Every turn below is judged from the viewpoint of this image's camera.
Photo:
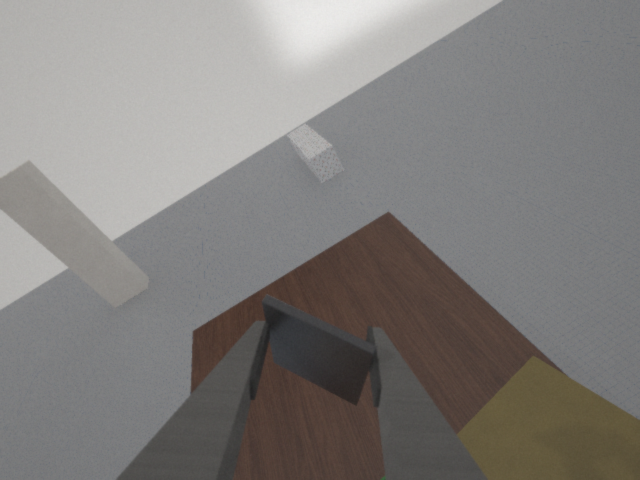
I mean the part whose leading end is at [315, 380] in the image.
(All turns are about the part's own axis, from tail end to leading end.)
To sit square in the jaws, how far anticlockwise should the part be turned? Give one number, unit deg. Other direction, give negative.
24
